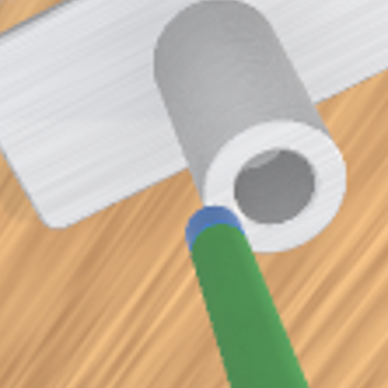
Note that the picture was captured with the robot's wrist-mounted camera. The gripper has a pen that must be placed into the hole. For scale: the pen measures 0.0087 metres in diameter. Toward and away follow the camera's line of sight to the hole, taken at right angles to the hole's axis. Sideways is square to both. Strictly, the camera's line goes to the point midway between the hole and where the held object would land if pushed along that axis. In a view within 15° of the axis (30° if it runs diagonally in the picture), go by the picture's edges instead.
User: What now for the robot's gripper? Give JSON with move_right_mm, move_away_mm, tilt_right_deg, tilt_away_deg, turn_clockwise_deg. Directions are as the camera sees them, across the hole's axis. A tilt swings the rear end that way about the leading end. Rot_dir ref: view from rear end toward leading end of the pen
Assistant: {"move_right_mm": 11.6, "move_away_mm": 11.0, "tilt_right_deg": 0, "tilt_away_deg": 14, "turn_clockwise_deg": 0}
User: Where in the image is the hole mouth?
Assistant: (275, 189)
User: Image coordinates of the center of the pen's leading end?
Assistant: (213, 231)
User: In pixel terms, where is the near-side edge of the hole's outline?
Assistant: (261, 155)
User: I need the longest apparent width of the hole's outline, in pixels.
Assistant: 83
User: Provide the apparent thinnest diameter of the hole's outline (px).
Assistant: 71
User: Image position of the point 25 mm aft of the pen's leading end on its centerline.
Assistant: (230, 280)
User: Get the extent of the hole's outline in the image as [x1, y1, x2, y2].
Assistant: [234, 152, 315, 226]
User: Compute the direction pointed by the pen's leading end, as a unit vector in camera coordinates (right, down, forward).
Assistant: [-0.07, -0.39, 0.92]
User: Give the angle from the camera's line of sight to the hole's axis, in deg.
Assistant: 30
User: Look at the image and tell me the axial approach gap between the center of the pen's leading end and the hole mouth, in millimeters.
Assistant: 23.1
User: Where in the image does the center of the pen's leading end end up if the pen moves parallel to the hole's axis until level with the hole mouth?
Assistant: (187, 163)
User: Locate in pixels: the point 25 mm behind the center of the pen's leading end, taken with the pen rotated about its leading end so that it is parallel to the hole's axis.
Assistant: (245, 316)
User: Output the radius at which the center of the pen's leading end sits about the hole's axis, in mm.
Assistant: 16.0
